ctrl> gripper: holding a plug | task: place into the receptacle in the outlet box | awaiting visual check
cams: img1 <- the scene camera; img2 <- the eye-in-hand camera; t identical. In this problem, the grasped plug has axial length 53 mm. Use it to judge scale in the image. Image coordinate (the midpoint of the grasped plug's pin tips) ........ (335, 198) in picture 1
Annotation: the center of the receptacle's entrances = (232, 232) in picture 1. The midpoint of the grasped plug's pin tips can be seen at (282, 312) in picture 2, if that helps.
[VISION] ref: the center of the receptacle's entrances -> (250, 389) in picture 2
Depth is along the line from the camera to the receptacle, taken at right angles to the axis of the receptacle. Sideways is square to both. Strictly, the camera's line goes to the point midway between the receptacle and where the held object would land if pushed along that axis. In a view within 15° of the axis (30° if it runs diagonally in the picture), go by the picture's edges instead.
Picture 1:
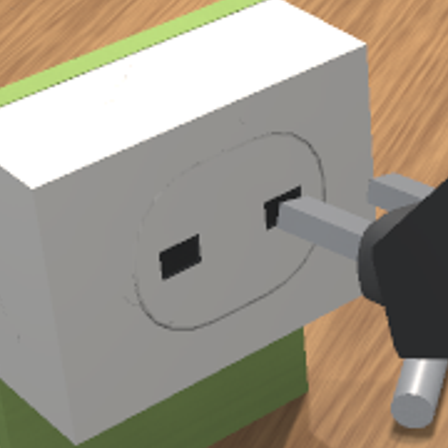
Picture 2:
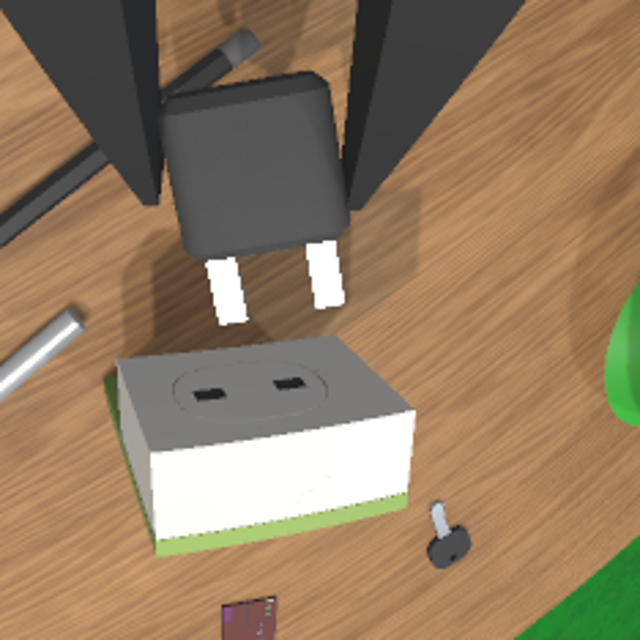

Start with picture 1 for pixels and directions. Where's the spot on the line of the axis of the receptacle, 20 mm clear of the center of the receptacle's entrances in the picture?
(305, 280)
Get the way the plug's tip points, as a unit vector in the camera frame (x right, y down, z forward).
[-0.78, -0.31, 0.54]
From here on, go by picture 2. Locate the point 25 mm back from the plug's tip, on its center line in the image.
(262, 209)
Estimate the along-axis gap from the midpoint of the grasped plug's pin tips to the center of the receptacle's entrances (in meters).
0.030
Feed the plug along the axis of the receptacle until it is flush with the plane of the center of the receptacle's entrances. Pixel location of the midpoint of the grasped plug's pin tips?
(279, 427)
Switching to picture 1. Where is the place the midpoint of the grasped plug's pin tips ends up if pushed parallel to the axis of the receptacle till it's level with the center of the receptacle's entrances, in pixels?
(219, 126)
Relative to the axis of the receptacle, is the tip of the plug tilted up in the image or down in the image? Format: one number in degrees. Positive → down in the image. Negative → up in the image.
8
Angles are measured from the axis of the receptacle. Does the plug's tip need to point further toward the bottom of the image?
No
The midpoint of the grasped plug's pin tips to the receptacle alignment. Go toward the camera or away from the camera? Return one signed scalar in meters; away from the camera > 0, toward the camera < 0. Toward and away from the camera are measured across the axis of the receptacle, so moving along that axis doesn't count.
0.016
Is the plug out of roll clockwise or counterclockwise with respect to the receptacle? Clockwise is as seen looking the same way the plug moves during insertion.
Clockwise
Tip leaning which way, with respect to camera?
Toward the camera.
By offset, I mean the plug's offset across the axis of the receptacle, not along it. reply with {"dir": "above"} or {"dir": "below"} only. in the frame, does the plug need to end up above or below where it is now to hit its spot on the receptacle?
{"dir": "below"}
